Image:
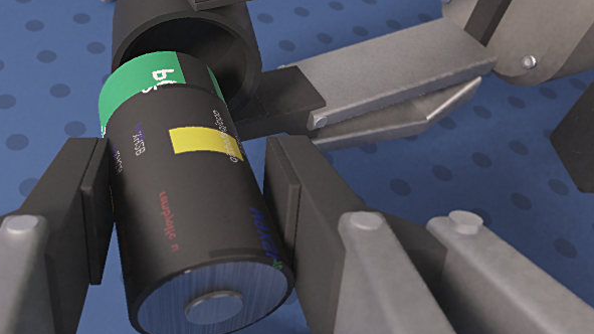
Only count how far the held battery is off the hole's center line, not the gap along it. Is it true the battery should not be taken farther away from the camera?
Yes
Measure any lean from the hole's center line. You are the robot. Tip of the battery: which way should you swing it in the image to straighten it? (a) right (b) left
a
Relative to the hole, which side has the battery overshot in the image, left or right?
Left
